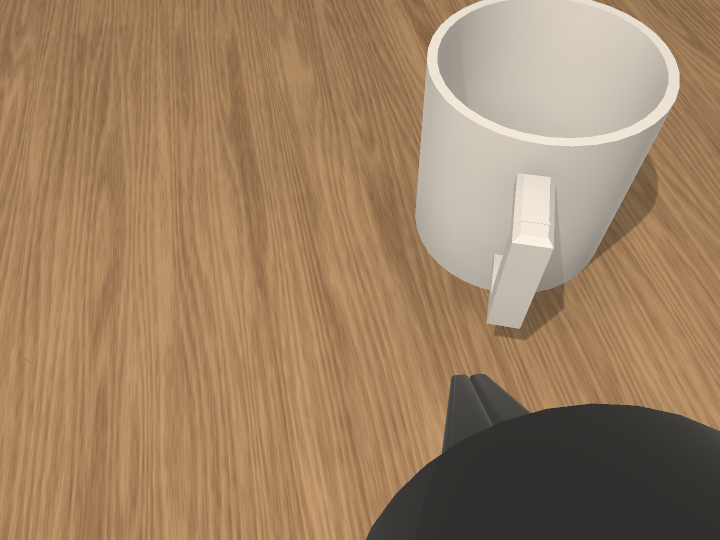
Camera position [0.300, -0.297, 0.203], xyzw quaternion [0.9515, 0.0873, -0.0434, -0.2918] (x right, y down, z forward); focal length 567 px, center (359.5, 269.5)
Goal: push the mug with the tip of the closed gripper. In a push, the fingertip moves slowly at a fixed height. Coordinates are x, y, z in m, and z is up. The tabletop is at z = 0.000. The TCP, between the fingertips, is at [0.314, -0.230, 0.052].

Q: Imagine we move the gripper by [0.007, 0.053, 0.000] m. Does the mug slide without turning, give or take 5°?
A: Yes
